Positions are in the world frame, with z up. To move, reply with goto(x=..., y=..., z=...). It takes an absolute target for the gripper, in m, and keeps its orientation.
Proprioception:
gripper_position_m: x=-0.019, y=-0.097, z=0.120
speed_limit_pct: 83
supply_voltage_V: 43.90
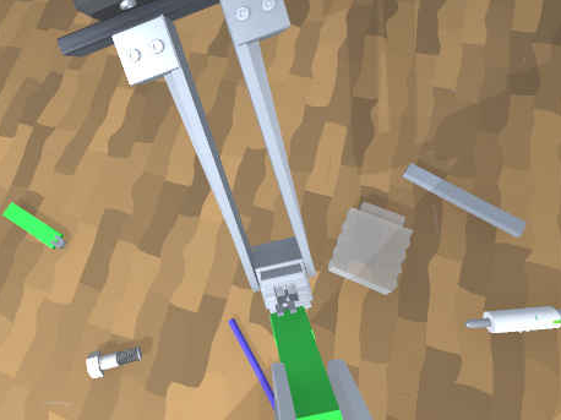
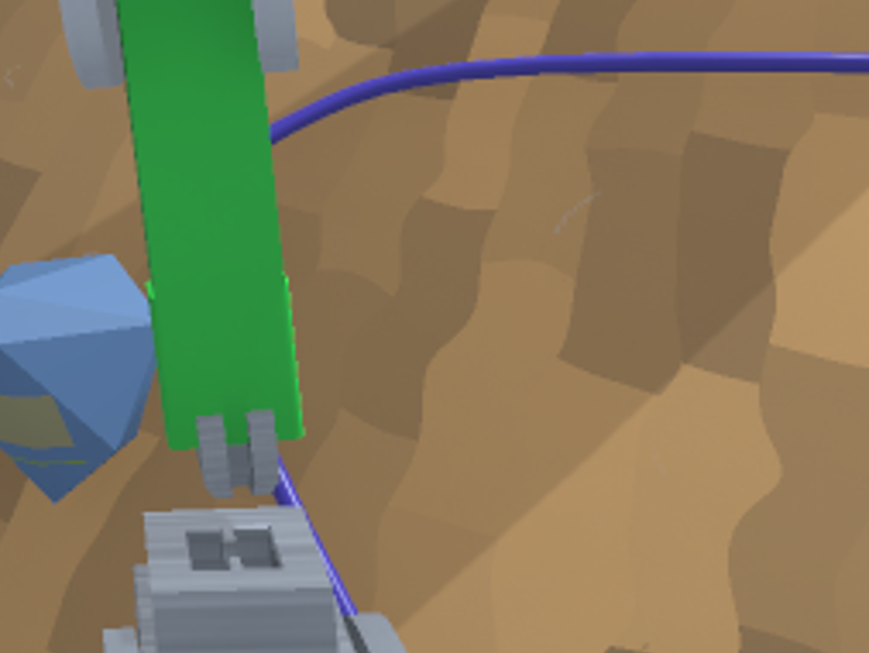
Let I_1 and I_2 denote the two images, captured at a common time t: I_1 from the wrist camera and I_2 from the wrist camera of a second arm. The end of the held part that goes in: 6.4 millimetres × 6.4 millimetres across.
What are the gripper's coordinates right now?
x=-0.019, y=-0.097, z=0.120
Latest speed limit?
83%
